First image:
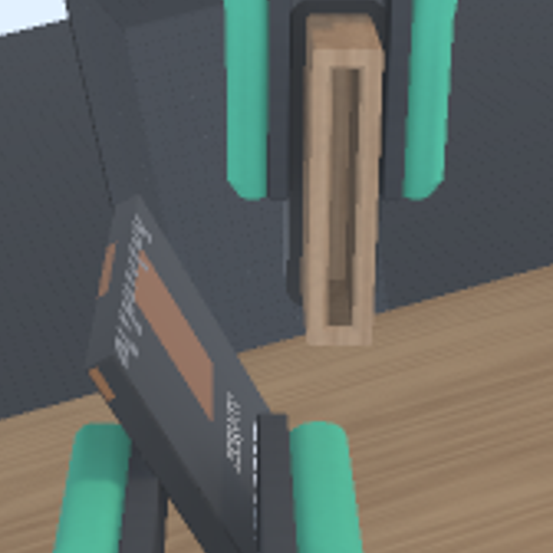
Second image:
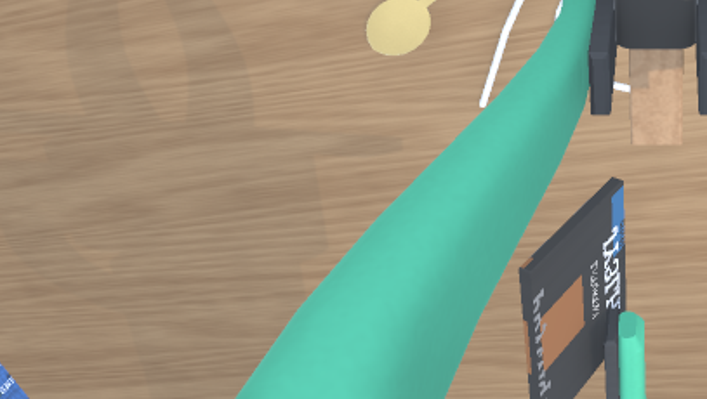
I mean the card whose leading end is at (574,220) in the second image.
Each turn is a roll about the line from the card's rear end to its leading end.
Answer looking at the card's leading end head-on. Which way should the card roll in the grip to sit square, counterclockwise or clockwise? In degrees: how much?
Counterclockwise, 29.3°
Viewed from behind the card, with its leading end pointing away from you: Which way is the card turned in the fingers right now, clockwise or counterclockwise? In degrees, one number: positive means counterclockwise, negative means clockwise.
+29.3
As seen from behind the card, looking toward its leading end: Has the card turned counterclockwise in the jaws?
Yes
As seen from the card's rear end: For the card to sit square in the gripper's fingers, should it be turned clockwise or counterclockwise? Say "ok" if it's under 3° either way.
Clockwise
